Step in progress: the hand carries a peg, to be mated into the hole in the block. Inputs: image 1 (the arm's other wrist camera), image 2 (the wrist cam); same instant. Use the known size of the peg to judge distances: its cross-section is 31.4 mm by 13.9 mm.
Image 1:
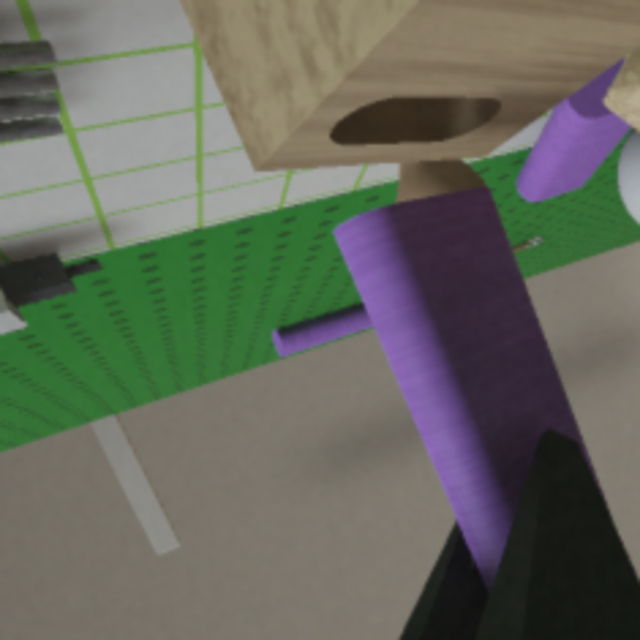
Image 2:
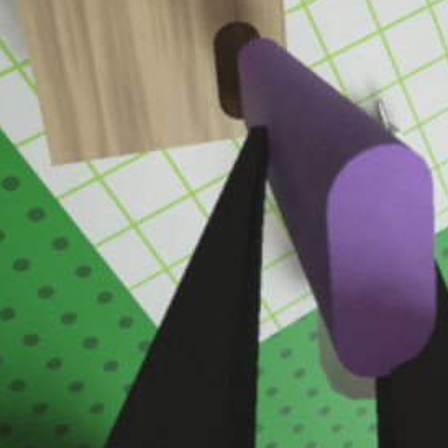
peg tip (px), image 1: (416, 209)
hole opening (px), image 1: (420, 121)
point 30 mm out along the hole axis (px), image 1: (491, 300)
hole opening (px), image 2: (240, 72)
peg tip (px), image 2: (264, 89)
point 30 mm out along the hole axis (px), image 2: (249, 104)
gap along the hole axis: 12 mm
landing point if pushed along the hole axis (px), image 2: (259, 77)
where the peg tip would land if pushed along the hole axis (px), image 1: (387, 139)
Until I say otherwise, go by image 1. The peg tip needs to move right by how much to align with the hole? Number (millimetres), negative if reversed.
+6
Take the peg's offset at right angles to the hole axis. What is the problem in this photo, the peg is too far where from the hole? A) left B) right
A
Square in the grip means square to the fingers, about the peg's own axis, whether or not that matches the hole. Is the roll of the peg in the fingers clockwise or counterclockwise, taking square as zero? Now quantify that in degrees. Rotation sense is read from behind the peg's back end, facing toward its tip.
counterclockwise, 2.7 deg
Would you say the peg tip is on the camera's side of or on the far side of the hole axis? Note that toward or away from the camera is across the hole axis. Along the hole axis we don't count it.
far side
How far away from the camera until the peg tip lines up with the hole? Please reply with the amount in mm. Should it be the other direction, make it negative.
-2
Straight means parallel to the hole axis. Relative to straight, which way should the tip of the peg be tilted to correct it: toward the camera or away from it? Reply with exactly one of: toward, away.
away
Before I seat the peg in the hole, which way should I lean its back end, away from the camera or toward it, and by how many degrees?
Toward the camera, by 4.2 degrees.
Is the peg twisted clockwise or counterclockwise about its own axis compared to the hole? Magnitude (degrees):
0.0 deg
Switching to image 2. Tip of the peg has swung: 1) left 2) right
1
